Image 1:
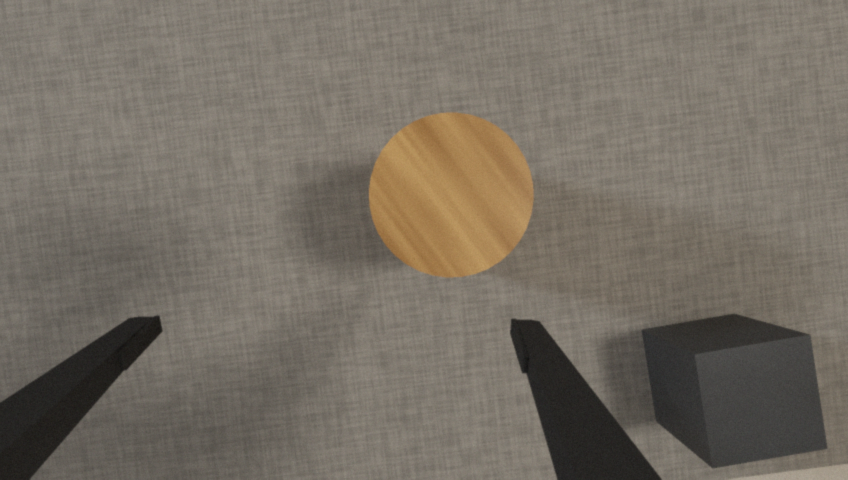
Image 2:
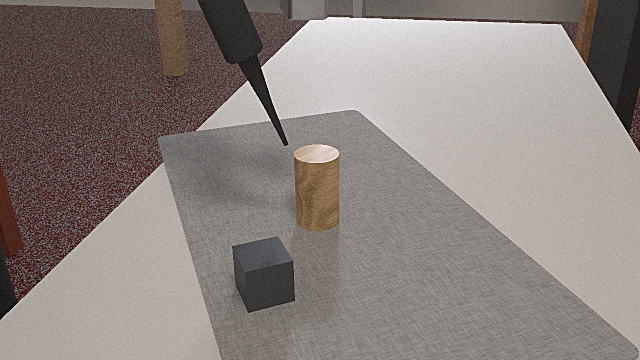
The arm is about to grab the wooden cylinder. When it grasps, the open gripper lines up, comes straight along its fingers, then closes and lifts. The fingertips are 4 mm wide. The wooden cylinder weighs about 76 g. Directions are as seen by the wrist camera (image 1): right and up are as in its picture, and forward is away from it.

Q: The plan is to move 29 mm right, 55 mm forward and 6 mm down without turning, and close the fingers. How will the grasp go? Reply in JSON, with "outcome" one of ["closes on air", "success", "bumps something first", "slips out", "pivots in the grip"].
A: {"outcome": "closes on air"}

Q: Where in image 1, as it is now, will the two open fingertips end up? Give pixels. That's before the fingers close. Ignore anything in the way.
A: (328, 313) and (563, 315)

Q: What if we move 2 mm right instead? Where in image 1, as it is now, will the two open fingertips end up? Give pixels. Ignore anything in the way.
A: (168, 323) and (517, 325)

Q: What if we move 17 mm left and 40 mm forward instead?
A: (176, 301) and (434, 303)

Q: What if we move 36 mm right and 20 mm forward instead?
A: (330, 310) and (626, 312)

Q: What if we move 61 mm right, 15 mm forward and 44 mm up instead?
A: (420, 150) and (726, 153)

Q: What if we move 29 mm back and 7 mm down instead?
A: (72, 388) and (539, 391)

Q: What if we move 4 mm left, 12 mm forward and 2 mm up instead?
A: (172, 308) and (488, 310)
